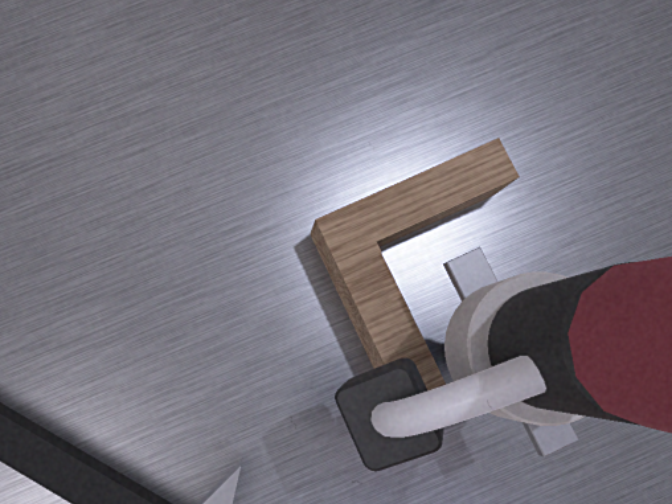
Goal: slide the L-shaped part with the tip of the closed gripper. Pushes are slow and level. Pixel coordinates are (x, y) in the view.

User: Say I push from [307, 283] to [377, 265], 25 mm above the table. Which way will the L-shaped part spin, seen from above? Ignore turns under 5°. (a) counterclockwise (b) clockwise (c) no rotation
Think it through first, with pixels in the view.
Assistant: In the view, it goes mostly right.
The center of mass is at [398, 258]. Projected to the push's height, it's at [402, 255].
The push's line passes through the center of mass.
Pushing right, through the center of mass, slides it with almost no turn.
Answer: c
